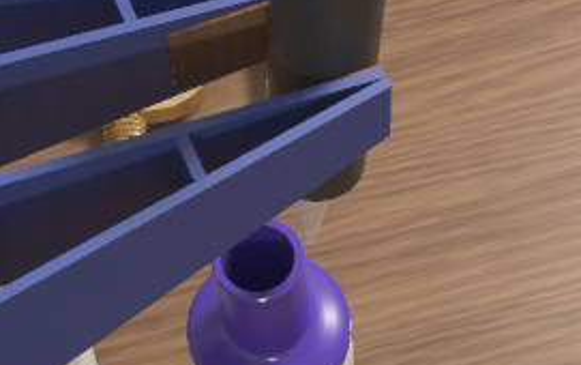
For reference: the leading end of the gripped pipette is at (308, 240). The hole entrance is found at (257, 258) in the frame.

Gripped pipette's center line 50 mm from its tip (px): (323, 49)
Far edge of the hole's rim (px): (253, 225)
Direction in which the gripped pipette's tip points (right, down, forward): [-0.06, 0.58, 0.81]
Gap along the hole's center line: 6.1 mm
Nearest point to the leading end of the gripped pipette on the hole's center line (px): (255, 241)
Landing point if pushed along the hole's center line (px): (309, 256)
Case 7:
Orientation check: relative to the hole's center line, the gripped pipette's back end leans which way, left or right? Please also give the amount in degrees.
Right, 5.4°
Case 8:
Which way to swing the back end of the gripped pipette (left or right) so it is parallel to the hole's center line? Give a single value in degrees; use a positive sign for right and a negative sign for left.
-5.4
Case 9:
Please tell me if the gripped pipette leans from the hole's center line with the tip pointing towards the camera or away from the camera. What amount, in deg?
Towards, 4.6°
